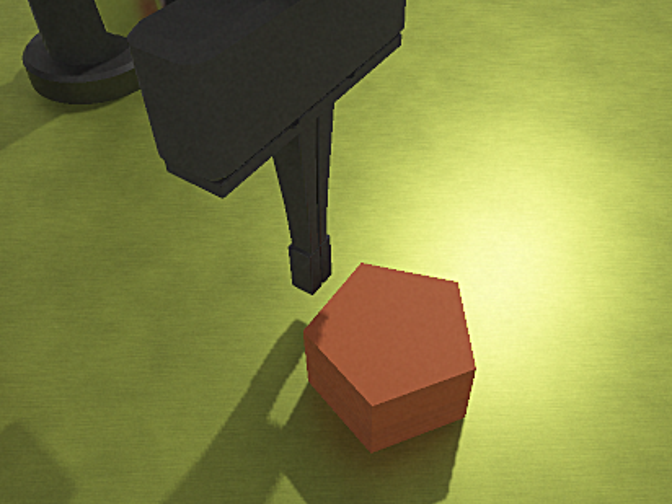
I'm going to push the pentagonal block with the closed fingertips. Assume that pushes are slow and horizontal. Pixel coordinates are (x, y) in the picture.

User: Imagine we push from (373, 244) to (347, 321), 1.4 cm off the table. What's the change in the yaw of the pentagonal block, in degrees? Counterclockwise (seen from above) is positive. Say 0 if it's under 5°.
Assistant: 23

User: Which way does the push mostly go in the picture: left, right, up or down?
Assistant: down
